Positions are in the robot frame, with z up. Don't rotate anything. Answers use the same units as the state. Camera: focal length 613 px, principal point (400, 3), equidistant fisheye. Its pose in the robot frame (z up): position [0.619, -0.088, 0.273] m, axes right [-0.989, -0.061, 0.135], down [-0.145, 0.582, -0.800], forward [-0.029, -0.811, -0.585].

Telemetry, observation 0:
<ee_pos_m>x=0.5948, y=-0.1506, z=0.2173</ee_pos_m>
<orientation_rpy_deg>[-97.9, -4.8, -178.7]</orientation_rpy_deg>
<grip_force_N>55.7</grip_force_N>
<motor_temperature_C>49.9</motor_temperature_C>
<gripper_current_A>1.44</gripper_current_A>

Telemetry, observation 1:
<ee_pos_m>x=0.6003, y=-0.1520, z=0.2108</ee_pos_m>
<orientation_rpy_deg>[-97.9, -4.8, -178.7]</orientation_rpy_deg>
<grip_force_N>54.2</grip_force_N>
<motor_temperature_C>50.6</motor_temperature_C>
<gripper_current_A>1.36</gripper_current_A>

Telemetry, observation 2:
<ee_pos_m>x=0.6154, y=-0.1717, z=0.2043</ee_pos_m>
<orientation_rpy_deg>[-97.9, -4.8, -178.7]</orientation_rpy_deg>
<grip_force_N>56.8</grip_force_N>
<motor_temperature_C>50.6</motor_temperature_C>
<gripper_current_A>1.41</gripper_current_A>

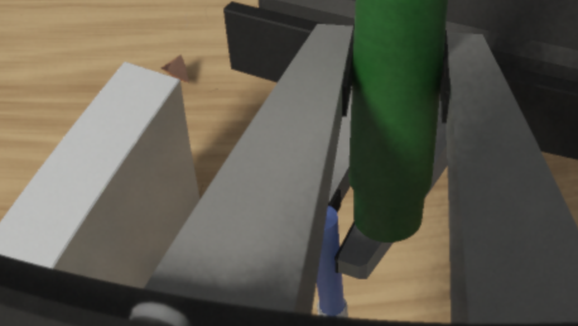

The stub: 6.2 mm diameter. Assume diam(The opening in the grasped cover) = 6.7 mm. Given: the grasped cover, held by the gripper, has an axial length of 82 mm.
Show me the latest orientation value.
[-97.9, -4.8, -178.7]

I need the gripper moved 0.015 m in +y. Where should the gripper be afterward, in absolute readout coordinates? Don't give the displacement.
x=0.6154, y=-0.1567, z=0.2043

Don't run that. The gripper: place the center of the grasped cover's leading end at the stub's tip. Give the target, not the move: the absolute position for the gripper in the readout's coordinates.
x=0.6283, y=-0.1710, z=0.2022

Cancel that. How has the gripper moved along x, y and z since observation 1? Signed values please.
x=0.0151, y=-0.0197, z=-0.0065
